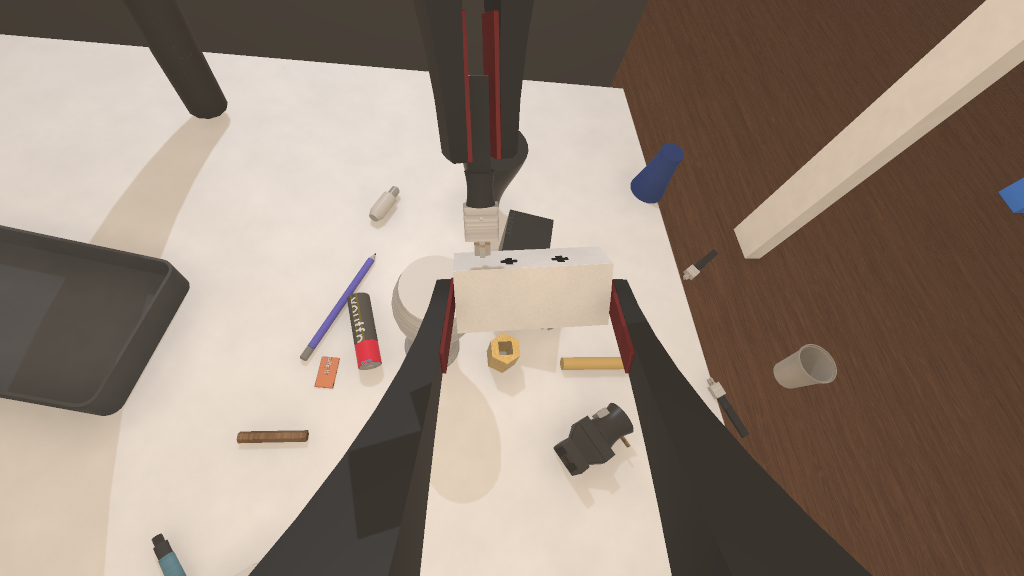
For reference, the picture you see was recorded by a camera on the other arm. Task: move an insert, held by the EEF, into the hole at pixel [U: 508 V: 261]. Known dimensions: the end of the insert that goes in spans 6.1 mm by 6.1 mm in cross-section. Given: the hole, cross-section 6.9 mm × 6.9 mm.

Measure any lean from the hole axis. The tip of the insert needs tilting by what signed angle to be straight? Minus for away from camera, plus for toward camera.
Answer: +4°
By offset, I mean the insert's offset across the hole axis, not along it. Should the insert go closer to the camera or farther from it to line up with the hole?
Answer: Farther
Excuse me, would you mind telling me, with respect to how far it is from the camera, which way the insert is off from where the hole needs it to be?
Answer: Too near the camera
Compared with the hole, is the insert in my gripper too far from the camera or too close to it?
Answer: It's too close to the camera.
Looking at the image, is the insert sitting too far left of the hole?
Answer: Yes
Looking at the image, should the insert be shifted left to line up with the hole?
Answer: No
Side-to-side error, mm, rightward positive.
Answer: -10.3 mm
